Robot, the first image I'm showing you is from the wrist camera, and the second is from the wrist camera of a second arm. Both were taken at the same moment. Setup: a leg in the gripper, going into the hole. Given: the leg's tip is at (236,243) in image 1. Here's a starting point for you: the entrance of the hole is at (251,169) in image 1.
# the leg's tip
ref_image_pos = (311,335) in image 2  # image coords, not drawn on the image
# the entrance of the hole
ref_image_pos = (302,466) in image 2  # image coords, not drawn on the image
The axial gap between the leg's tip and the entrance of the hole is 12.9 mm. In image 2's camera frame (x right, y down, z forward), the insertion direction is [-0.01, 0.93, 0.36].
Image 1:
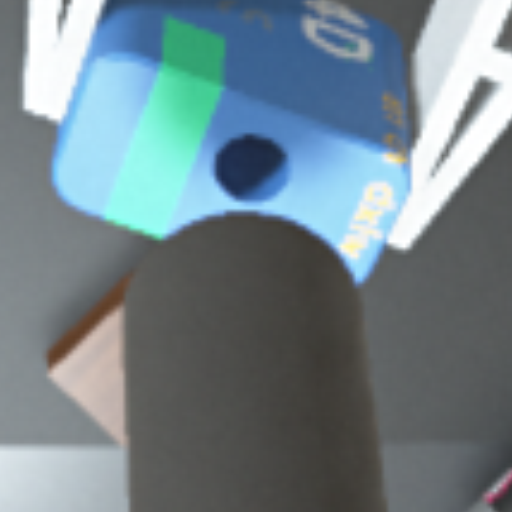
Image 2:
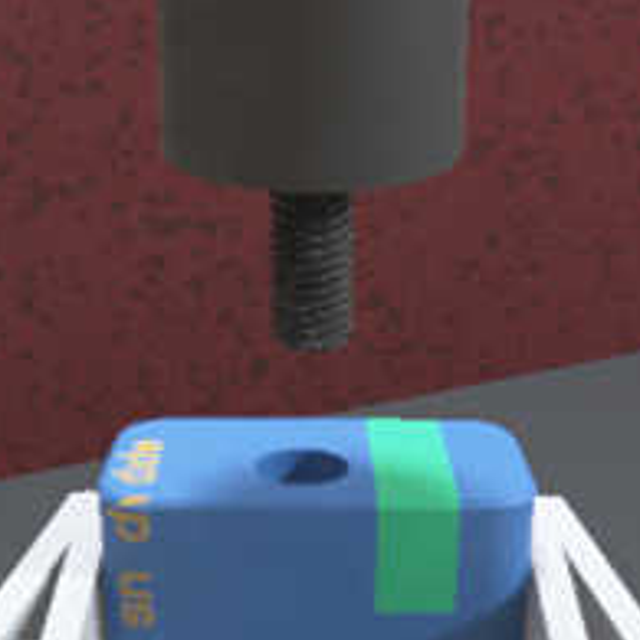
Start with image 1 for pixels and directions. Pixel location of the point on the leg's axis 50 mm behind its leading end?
(256,485)
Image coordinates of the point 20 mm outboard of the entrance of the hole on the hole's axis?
(249,268)
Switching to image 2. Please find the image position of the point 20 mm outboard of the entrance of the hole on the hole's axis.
(302,268)
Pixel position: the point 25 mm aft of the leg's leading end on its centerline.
(312,74)
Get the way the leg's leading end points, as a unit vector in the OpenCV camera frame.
[-0.01, 0.87, 0.49]
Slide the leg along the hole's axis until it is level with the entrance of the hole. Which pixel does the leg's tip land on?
(311,458)
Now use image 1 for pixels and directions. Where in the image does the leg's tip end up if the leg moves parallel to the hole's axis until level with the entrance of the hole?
(238,181)
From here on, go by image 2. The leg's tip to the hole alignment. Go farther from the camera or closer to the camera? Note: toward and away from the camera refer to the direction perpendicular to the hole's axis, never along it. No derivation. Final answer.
Closer
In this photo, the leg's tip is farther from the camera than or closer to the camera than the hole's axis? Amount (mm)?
Farther, 2 mm
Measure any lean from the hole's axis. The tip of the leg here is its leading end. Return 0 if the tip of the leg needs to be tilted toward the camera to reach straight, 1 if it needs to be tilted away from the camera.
0
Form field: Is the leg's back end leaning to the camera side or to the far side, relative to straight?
The back end leans 8.4° to the camera side.
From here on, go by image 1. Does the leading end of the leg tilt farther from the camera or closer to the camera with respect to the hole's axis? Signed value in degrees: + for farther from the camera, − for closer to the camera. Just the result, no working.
7.8
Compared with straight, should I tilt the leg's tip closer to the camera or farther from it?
Closer to the camera.
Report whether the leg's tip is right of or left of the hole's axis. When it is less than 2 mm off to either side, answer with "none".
none
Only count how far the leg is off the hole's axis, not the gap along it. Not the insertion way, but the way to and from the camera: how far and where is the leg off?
2 mm too far from the camera
